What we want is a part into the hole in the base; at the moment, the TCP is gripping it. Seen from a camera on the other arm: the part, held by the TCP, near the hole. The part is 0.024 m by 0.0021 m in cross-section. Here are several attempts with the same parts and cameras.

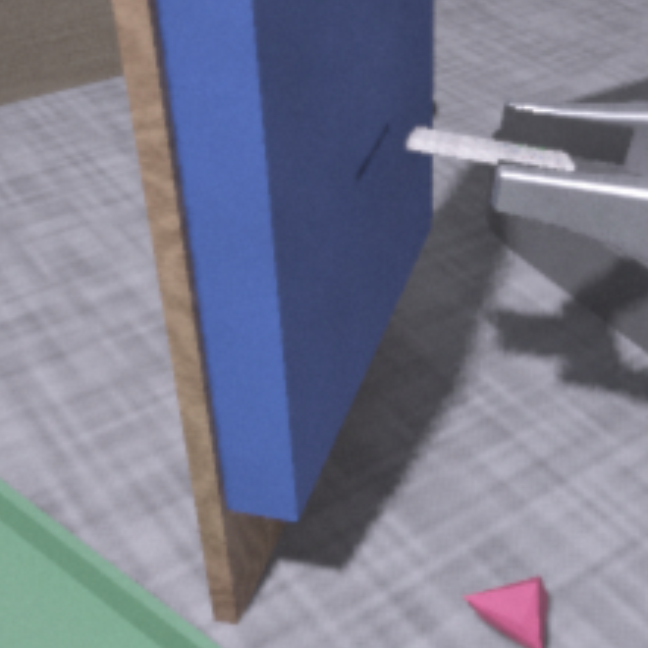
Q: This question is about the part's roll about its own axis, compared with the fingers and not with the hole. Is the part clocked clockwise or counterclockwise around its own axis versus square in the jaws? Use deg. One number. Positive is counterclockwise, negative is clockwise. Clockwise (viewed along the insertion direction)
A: -22.8
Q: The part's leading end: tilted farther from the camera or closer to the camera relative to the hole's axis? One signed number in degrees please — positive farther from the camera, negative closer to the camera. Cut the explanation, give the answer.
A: -9.9
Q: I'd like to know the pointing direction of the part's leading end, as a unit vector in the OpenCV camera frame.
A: [-0.99, -0.17, -0.04]

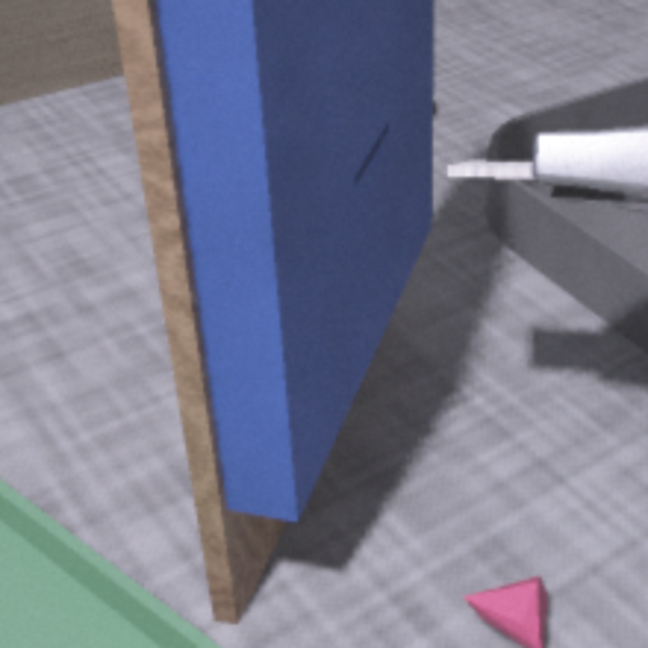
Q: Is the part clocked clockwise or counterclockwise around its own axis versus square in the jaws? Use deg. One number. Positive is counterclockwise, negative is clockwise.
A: 10.3
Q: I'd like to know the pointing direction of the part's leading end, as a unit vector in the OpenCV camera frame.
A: [-0.99, -0.03, 0.14]

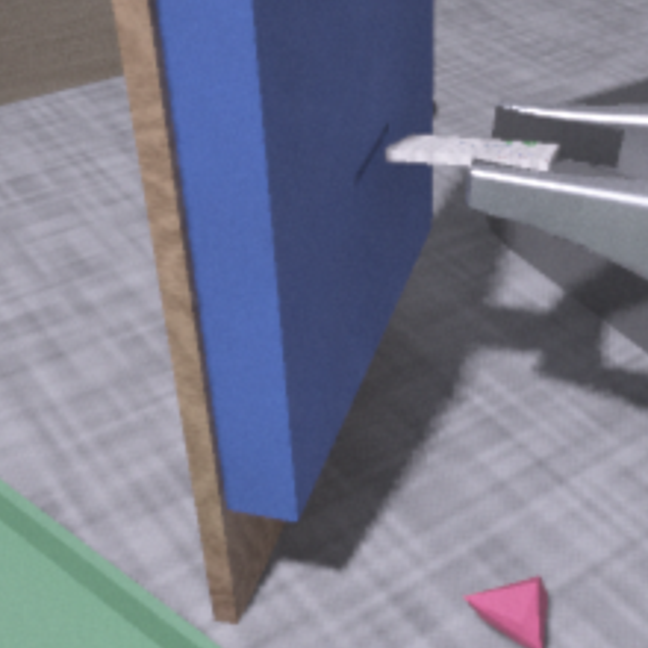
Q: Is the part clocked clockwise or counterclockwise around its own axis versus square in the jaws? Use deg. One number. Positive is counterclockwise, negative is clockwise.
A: -19.8
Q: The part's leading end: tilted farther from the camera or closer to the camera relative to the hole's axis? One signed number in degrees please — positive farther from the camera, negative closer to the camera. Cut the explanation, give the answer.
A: -1.0
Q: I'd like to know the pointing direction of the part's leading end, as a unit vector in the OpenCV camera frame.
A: [-0.99, -0.09, 0.13]

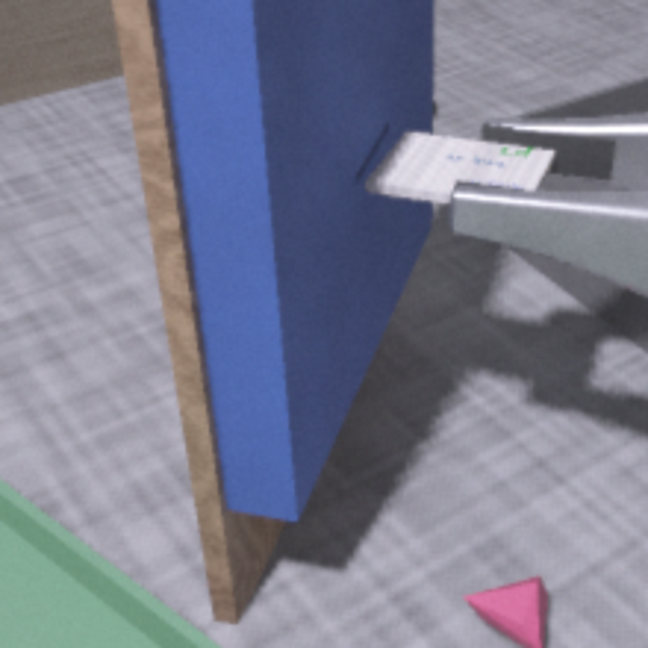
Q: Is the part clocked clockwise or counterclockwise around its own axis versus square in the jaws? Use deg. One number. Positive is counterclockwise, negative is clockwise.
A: -0.1
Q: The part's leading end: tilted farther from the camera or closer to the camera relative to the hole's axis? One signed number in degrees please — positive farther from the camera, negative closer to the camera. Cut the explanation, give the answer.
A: 4.6
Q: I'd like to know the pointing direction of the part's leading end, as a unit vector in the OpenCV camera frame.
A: [-0.96, -0.16, 0.22]

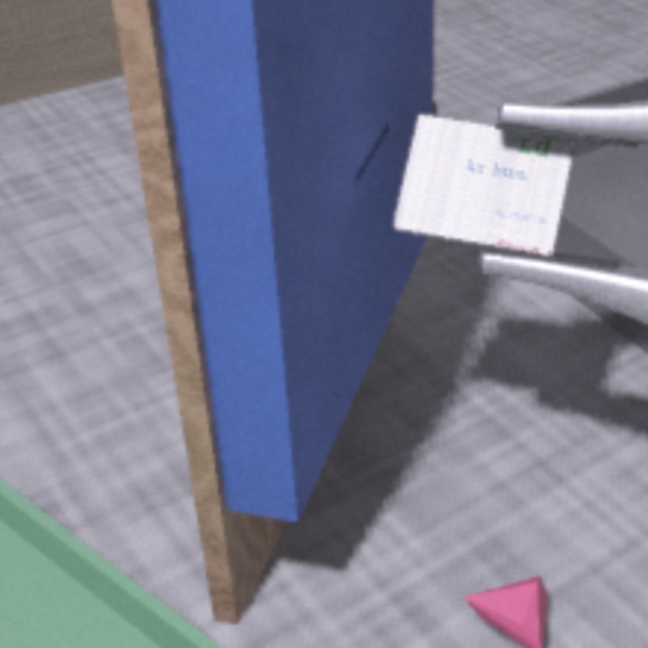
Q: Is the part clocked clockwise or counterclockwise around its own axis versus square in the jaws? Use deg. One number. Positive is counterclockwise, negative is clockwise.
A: -19.7
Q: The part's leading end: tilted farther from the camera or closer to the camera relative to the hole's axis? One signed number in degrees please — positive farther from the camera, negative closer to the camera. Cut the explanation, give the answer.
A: -0.1
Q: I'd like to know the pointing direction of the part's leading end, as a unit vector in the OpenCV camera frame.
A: [-0.97, -0.18, 0.13]

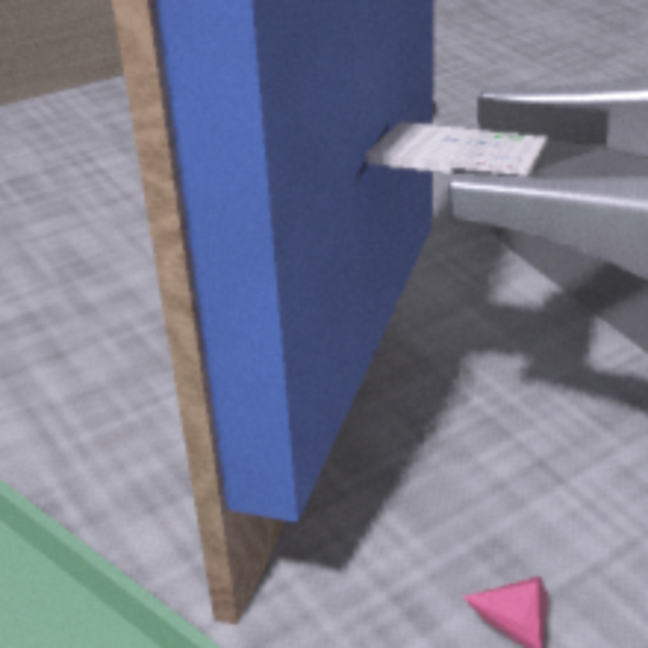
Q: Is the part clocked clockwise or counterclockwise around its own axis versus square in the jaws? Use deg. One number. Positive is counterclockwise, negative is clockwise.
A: -22.2
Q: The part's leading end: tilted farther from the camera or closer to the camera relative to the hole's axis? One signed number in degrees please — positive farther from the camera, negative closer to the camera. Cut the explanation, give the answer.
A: 1.4
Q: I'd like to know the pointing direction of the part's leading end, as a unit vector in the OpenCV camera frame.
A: [-0.98, -0.13, 0.17]

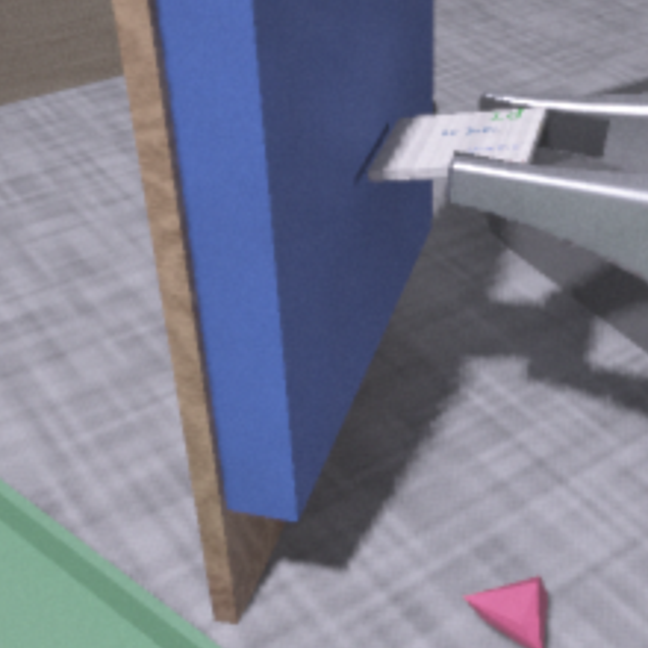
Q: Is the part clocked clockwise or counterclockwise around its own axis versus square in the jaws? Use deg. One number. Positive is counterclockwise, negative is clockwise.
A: 0.0
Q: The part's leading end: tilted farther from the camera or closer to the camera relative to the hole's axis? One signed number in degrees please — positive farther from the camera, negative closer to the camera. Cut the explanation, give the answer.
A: 6.1
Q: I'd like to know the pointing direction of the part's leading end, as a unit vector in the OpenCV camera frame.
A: [-0.96, 0.03, 0.26]

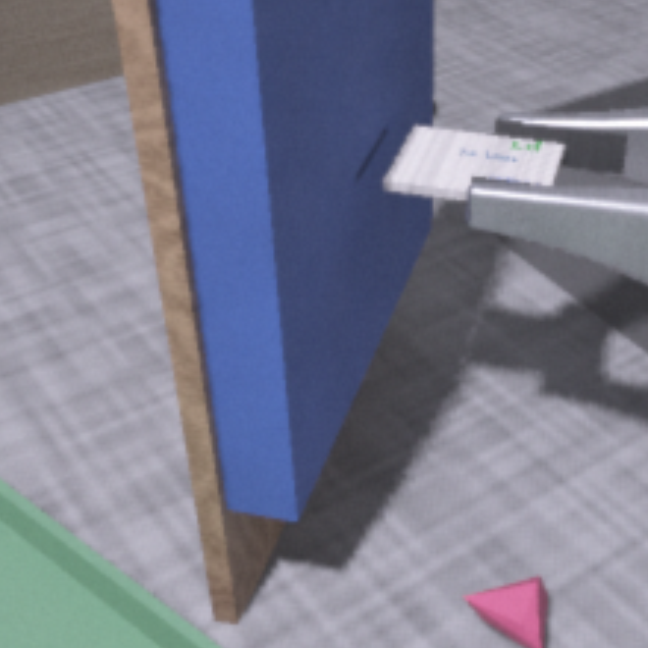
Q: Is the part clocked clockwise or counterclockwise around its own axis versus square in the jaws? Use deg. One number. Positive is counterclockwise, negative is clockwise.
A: 0.0
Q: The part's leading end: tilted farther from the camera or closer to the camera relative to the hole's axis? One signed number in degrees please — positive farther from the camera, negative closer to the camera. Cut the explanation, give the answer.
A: 0.0
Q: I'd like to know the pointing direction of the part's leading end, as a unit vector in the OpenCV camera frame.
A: [-0.98, -0.14, 0.14]
